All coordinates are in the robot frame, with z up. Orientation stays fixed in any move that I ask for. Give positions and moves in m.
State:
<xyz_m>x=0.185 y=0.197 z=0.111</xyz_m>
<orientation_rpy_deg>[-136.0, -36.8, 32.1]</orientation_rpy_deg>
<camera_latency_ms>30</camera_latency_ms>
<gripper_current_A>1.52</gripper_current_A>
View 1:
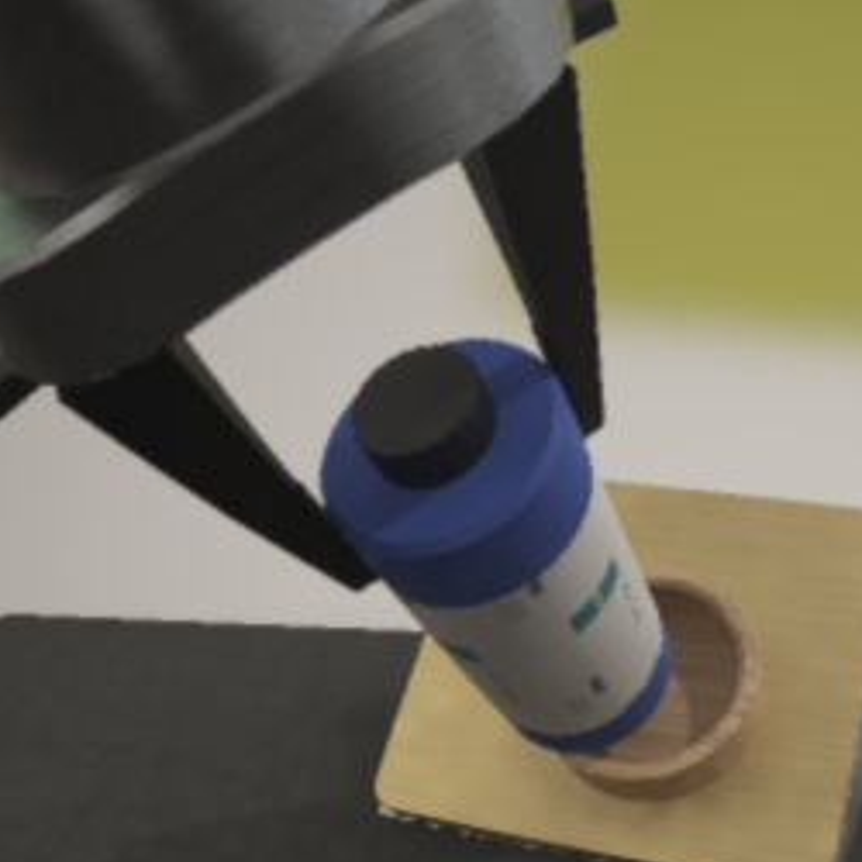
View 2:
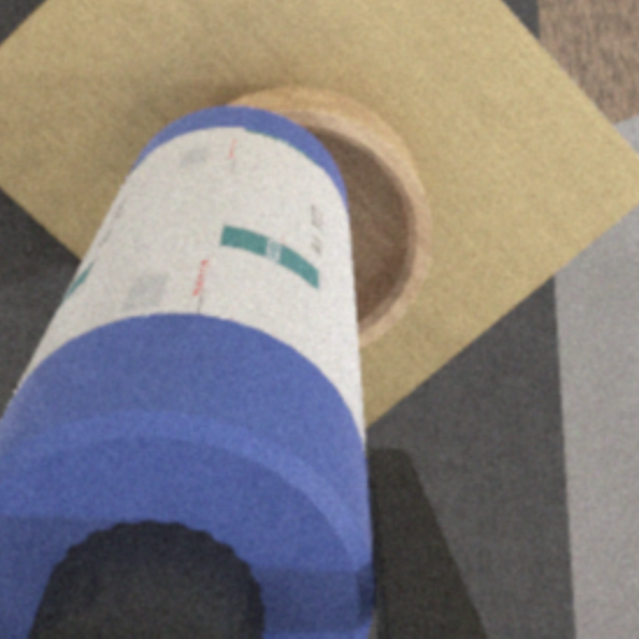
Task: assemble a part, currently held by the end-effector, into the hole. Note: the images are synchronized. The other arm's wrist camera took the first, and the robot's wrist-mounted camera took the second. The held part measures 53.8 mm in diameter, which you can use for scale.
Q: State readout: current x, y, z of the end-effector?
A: x=0.185 y=0.197 z=0.111
